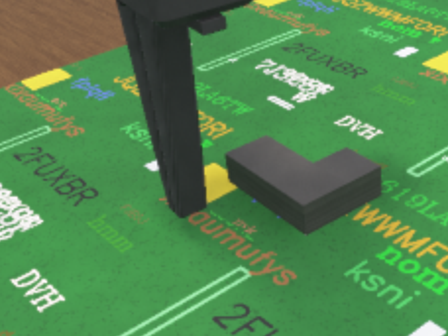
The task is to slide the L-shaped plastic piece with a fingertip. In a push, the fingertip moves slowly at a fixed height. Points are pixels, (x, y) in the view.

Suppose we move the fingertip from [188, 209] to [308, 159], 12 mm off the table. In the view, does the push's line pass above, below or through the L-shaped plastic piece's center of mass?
Above it

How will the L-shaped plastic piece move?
It slides, and turns clockwise by about 45° (seen from above).
